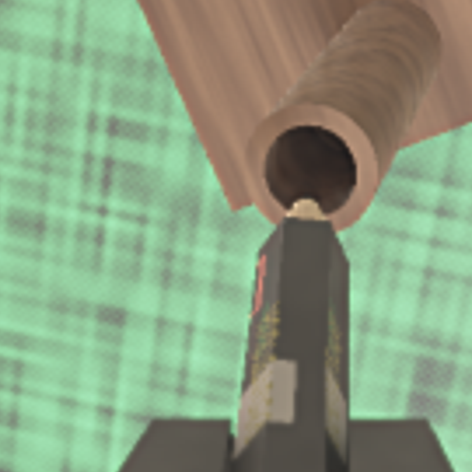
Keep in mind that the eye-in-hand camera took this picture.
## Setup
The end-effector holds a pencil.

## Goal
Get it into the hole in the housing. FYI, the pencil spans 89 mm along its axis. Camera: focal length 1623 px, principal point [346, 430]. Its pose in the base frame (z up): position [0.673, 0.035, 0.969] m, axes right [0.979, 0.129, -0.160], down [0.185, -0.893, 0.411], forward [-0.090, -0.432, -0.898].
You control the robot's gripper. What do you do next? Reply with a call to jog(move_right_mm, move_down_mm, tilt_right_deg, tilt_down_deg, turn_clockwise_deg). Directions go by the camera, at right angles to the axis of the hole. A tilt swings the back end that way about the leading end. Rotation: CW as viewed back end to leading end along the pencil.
jog(0.4, -3.0, -9, -4, 0)

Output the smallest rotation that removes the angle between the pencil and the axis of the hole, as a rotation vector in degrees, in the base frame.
[-3, -10, 0]

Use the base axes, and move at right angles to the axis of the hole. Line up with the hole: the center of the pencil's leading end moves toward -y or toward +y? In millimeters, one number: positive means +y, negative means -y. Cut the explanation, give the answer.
3.0

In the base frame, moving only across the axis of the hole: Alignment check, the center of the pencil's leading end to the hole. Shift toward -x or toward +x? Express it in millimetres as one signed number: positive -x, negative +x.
0.0

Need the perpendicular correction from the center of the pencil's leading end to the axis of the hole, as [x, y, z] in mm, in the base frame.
[0.0, 3.0, 0.0]
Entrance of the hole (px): [310, 171]
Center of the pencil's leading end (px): [306, 197]
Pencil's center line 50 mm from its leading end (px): [295, 397]
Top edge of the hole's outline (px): [309, 124]
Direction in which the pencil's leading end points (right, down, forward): [0.00, -0.48, 0.88]
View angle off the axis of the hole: 19 degrees
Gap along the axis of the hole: 0.2 mm
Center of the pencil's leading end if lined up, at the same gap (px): [309, 172]
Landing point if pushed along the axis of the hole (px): [307, 196]
